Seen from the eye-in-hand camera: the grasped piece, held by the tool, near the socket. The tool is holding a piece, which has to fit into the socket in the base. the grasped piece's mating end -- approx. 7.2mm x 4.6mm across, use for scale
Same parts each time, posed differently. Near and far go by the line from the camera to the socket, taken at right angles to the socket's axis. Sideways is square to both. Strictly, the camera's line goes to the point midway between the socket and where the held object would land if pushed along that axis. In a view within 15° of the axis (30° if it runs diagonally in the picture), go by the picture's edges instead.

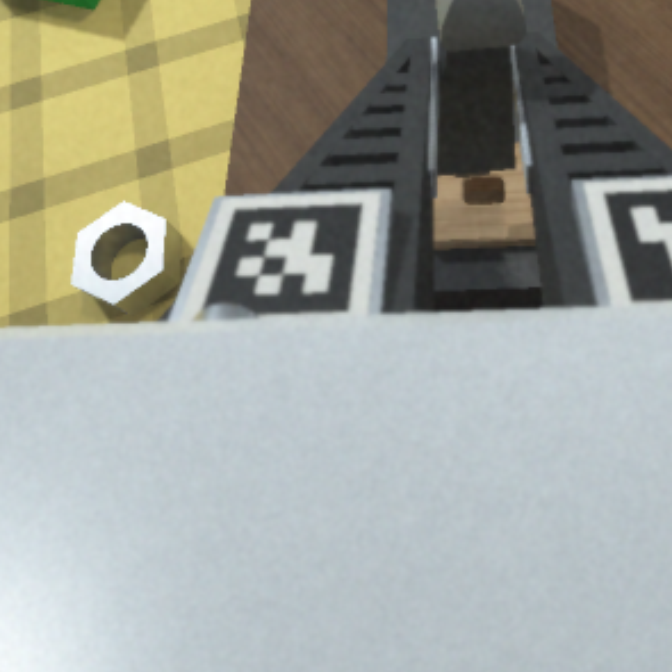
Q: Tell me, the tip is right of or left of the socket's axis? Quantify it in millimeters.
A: left, 2.3 mm
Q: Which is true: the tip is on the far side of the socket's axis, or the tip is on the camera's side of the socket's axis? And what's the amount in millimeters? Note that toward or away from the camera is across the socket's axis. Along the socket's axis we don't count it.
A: far side, 0.1 mm
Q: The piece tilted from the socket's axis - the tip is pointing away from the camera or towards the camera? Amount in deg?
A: away, 1.1 degrees
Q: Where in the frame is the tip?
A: (470, 167)
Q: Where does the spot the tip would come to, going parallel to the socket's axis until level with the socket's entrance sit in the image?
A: (472, 190)

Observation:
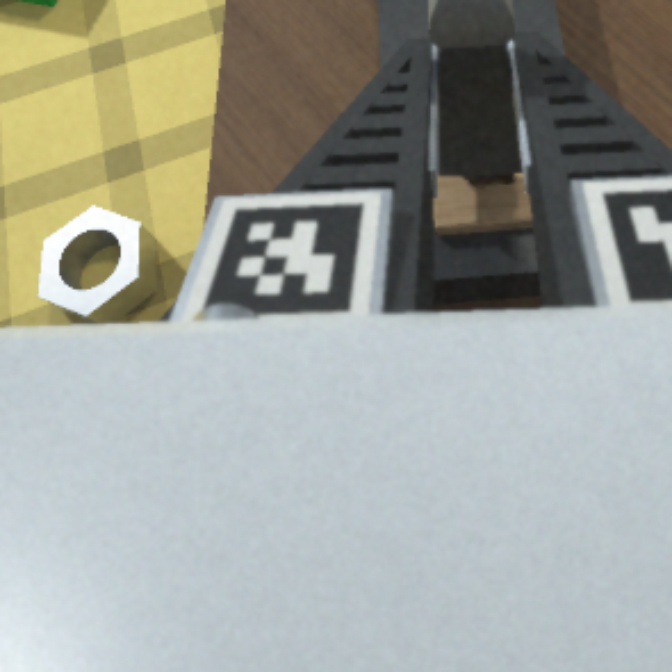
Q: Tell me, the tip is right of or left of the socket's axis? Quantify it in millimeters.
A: left, 2.2 mm
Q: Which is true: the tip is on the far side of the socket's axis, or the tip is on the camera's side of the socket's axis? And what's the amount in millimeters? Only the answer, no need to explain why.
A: camera's side, 0.2 mm
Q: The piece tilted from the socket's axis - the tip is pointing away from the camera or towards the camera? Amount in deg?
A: away, 0.5 degrees
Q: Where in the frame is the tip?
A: (480, 170)
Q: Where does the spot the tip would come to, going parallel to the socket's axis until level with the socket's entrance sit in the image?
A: (479, 170)

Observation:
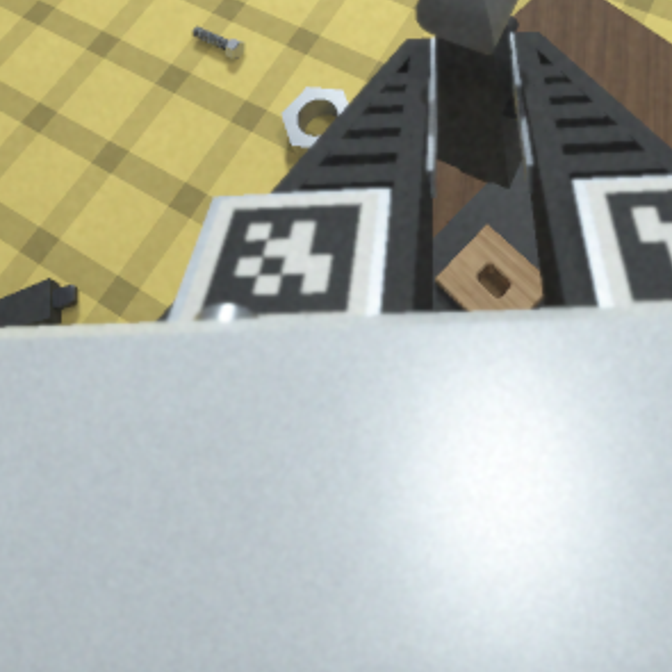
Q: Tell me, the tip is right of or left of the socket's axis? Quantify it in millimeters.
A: left, 1.7 mm
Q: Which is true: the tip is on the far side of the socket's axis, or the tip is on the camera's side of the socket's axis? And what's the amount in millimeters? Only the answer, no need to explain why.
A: far side, 1.7 mm
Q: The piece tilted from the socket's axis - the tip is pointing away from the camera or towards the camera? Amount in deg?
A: 0.0 degrees
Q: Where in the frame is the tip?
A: (480, 170)
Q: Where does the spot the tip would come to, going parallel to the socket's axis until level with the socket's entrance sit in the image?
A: (486, 274)

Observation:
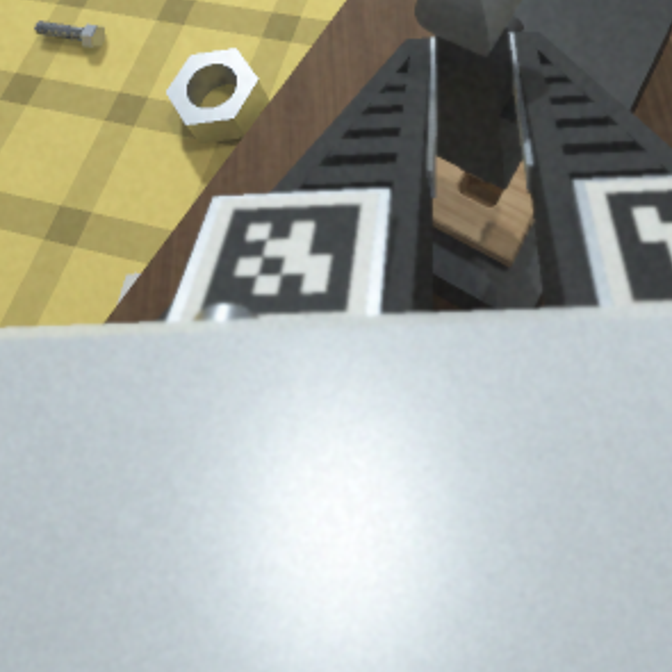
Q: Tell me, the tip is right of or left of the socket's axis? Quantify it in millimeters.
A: 0.0 mm
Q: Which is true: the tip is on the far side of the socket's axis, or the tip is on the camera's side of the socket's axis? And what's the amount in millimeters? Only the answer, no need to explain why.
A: far side, 0.1 mm
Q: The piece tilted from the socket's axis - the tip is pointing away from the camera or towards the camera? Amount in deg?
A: away, 0.3 degrees
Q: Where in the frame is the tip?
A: (479, 169)
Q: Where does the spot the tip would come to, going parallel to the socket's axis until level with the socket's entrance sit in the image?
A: (480, 187)

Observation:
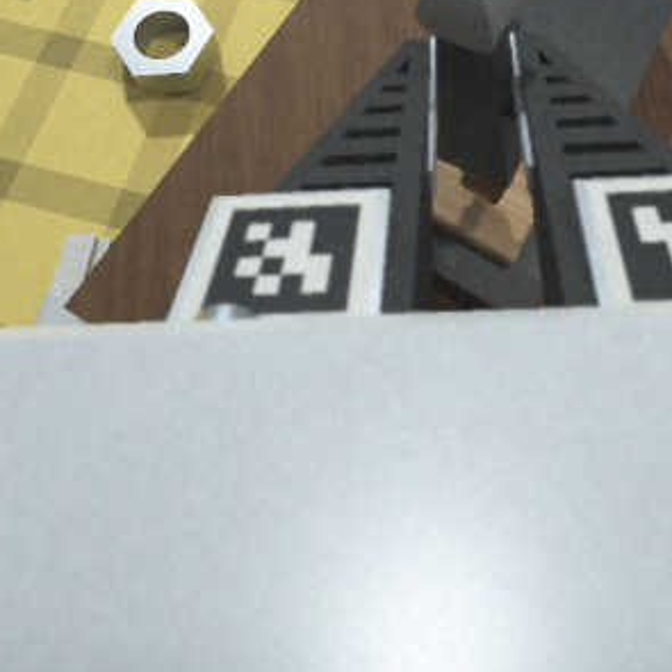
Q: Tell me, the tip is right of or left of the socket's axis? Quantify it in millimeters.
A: left, 1.7 mm
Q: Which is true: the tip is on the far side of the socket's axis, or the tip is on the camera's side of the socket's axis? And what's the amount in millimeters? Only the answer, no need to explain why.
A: far side, 0.2 mm
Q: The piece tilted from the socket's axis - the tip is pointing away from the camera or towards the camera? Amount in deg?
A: towards, 1.2 degrees
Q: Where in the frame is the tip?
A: (480, 170)
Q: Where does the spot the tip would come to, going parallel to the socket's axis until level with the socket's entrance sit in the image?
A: (476, 179)

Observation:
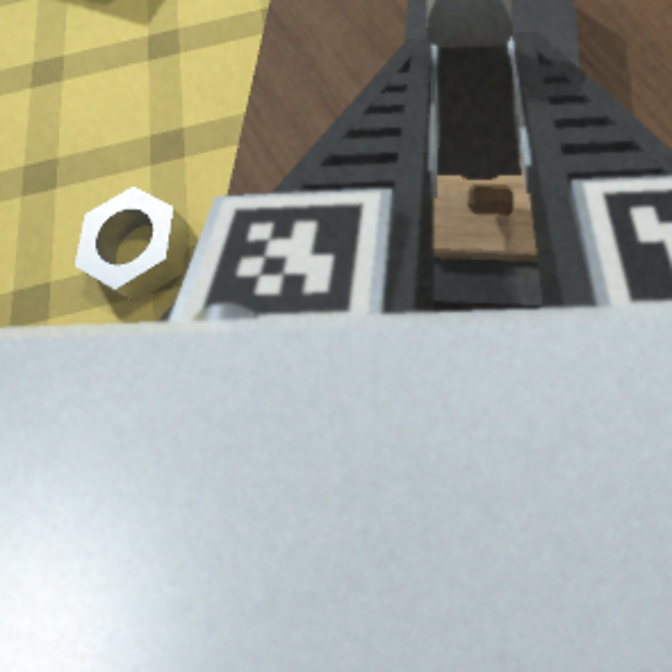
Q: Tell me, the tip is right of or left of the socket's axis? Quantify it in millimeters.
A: left, 2.0 mm
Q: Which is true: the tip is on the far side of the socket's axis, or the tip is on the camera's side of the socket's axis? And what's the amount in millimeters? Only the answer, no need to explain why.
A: far side, 2.9 mm
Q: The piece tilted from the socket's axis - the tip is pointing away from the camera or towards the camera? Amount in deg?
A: away, 1.0 degrees
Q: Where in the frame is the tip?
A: (479, 170)
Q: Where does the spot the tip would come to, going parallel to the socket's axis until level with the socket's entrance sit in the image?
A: (480, 186)
